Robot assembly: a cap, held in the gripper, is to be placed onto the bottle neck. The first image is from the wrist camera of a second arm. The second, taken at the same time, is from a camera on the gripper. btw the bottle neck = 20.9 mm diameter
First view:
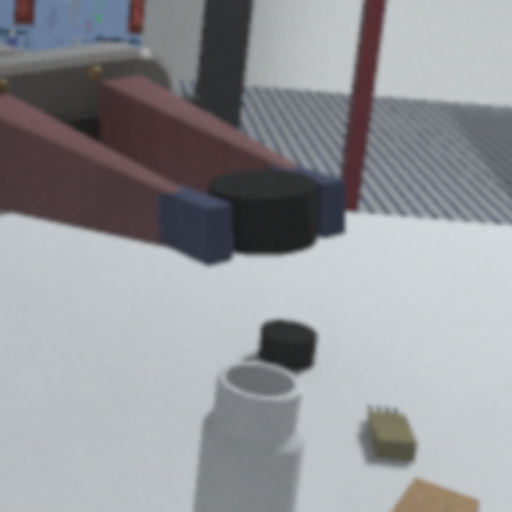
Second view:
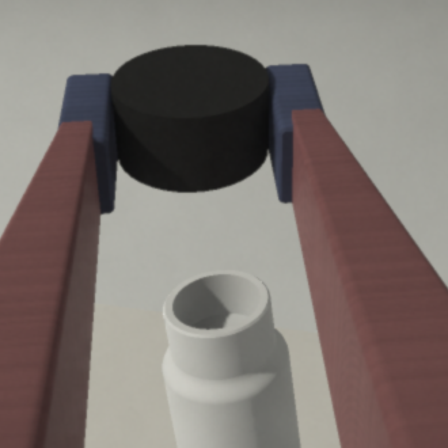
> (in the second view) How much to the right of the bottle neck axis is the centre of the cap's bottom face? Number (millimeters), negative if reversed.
0.2

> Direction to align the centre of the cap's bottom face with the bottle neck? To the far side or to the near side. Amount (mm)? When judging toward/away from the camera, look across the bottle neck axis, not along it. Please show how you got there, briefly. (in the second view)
The second view: leading end at (193, 150), bottle neck at (216, 300)
The first view: leading end at (263, 239), bottle neck at (259, 379)
Let g be the gap along the axis, d the offset away from the second view's camera, and s the offset to the right in the second view
s ≈ 0.2 mm
In the second view it looks 25.6 mm out along the axis: 0.81 g + 0.59 d = 25.6
In the first view it looks 33.0 mm out along the axis: 0.9 g - 0.32 d - 0.29 s = 33.0
Solving: g = 35.0 mm, d = -4.7 mm
Final answer: 4.7 mm to the far side

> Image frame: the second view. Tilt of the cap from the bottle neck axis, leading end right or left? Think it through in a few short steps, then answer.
Leading end at (193, 150)
10 mm back along its center line: (190, 99)
If it were straight, that would be at (184, 98)
The difference has a component of 5.7 px right
At about 5.97 px/mm, that's 5.7 / 5.97 = 1.0 mm
Its top leans asin(1.0 / 10) = 6° that way, so its leading end points left
Final answer: Left

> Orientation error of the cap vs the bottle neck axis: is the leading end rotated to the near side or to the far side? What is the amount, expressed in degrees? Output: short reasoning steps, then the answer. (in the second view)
Leading end at (193, 150)
10 mm back along its center line: (190, 99)
If it were straight, that would be at (184, 98)
The difference has a component of 2.2 px to the near side
At about 2.39 px/mm, that's 2.2 / 2.39 = 0.9 mm
Its top leans asin(0.9 / 10) = 5° that way, so its leading end points to the far side
Final answer: 5° to the far side

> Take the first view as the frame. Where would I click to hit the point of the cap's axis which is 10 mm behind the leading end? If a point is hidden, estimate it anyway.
(262, 199)

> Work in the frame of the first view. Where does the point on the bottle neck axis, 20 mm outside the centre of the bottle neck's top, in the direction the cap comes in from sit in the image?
(268, 304)

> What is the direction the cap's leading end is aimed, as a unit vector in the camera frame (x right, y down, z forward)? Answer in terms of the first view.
[0.06, 0.98, 0.18]

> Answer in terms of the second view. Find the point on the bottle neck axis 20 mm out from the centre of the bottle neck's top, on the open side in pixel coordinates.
(202, 211)

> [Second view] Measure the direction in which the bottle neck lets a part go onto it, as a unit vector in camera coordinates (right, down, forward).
[0.12, 0.91, 0.40]

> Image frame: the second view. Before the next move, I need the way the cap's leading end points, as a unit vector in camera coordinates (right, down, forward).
[0.01, 0.88, 0.48]

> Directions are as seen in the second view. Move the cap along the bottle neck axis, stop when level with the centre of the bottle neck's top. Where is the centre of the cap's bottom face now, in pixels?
(219, 314)

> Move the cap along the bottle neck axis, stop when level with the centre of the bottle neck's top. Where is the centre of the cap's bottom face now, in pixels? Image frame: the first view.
(247, 372)

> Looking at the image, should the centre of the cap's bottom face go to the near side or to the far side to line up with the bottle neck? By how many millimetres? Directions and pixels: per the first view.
3.2 mm to the near side

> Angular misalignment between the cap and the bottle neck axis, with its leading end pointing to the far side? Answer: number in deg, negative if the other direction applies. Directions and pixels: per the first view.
0
